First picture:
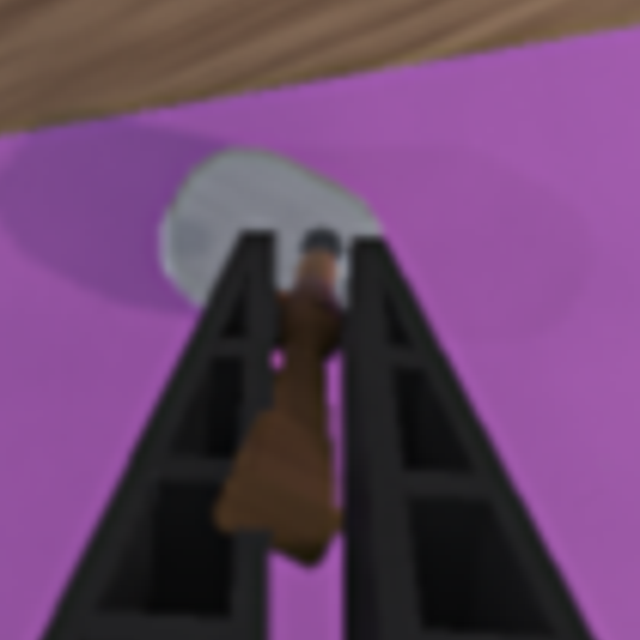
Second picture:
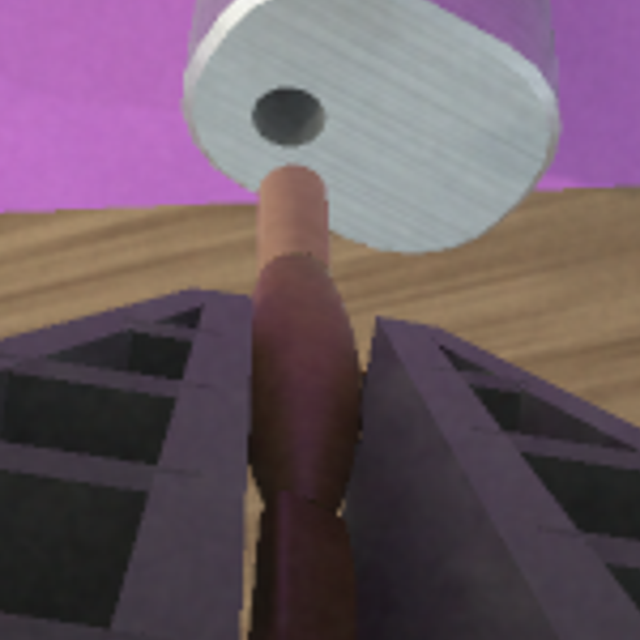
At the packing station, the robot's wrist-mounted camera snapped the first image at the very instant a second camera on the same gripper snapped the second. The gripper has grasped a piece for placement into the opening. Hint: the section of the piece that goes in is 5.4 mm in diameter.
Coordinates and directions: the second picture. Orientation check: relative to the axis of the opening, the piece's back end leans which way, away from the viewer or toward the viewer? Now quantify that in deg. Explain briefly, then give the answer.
If it were straight, the piece would be seen about 39° from end-on
It's seen about 28° from end-on
Its back end leans 39 - 28 = 11° toward the viewer, so its tip points away from the viewer
Answer: 11° toward
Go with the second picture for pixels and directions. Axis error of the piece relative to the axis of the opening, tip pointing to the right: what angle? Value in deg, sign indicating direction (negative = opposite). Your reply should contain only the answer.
-3
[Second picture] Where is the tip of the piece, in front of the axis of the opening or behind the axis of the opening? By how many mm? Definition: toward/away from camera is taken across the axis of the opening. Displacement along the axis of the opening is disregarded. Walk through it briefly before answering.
Tip at (292, 189), opening at (288, 117)
Gap along the axis ≈ 11.8 mm
Pushed straight in, it lands at (299, 99)
Its miss has a component of 19.2 px toward the viewer
Scale that way ≈ 9.72 px/mm
Offset = 19.2 / 9.72 = 2.0 mm
Answer: 2.0 mm in front
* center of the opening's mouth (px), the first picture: (321, 248)
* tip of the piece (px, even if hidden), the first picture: (317, 267)
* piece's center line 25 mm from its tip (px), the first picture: (309, 319)
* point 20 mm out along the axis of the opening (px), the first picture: (324, 255)
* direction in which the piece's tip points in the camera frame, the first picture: [0.08, -0.16, 0.98]
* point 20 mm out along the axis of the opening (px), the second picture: (275, 276)
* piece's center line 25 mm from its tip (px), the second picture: (298, 363)
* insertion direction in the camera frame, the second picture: [0.05, -0.68, 0.73]
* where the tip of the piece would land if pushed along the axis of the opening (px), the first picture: (316, 262)
